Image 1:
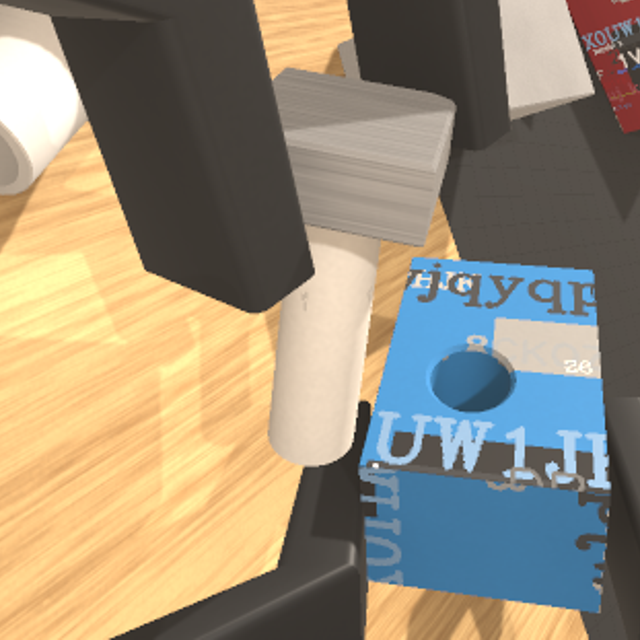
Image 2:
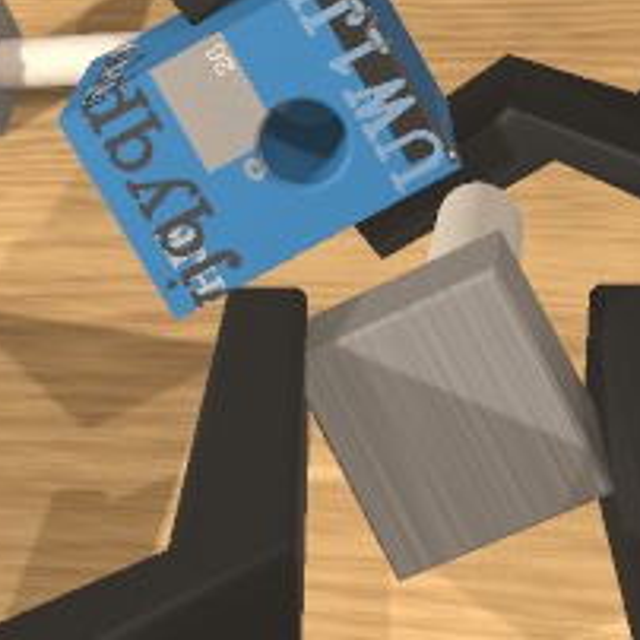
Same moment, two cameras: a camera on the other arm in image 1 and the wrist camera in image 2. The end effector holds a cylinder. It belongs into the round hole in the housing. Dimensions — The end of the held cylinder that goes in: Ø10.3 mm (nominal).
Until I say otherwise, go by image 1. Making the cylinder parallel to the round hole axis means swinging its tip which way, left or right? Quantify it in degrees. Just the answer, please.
right, 10 degrees
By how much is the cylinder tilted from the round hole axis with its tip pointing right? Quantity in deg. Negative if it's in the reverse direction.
-10
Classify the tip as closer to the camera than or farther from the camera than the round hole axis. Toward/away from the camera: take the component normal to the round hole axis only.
closer
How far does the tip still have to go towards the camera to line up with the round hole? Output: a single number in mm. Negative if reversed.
-10.3
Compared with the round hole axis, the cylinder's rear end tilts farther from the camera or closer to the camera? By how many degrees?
farther, 6 degrees
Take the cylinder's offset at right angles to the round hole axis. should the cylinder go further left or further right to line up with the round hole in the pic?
further right
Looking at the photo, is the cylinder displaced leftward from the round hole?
Yes
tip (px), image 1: (311,432)
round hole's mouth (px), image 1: (470,376)
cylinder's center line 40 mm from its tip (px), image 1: (348,123)
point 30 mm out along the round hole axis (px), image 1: (470,184)
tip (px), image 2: (480,224)
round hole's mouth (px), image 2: (304,145)
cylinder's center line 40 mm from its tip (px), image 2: (447,418)
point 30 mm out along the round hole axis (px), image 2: (294,276)
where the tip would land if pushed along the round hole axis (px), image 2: (477,212)
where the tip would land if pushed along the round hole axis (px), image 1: (313,452)
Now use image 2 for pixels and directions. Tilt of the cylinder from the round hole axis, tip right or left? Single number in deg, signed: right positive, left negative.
10
